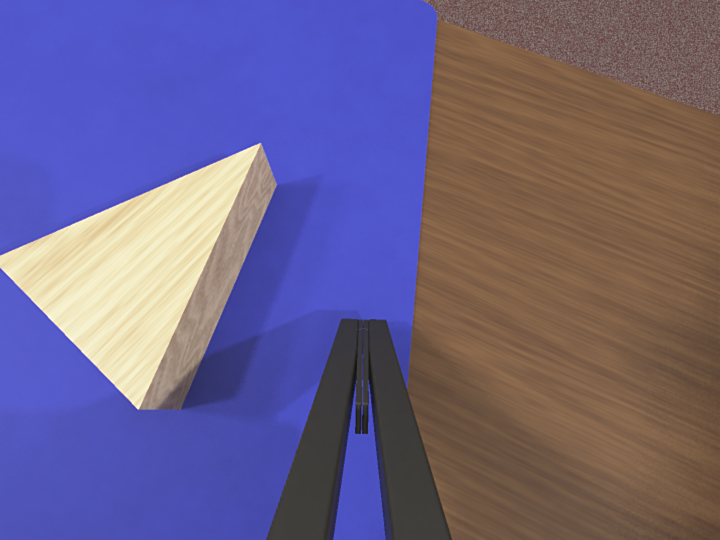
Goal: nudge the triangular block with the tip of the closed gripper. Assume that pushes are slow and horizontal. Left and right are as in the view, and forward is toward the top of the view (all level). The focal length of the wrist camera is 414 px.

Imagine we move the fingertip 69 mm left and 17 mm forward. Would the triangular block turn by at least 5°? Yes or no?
No

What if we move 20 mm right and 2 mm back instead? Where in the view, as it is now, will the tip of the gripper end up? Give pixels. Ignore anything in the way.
(419, 337)

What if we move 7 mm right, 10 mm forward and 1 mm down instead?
(381, 307)

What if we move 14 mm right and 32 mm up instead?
(413, 312)
